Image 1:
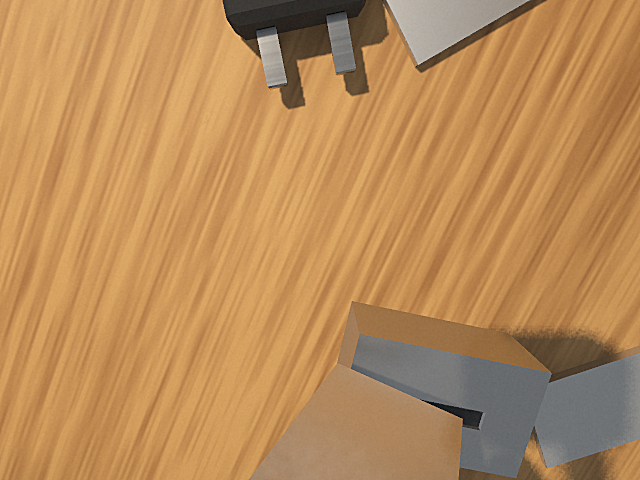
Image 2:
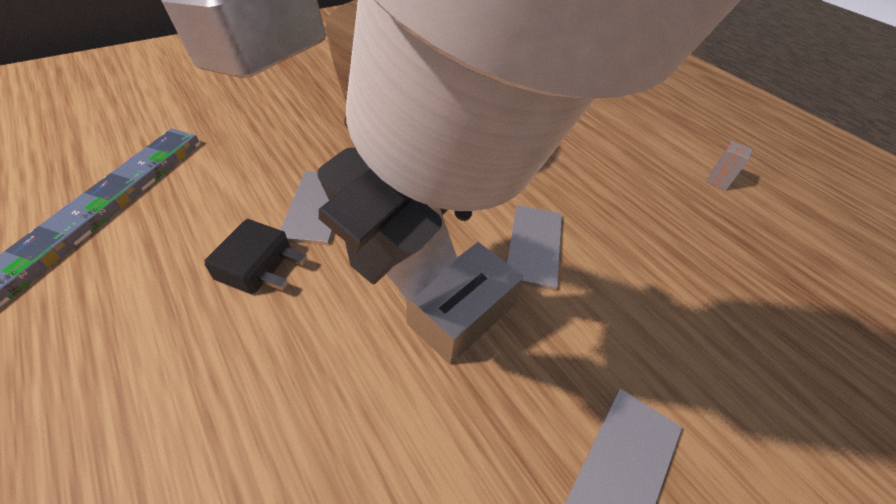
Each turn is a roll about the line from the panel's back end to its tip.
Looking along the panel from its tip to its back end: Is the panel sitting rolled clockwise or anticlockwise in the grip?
Anticlockwise
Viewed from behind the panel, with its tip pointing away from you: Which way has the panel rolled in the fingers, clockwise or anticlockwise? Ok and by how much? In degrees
13° clockwise
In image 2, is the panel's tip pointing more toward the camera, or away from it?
Away
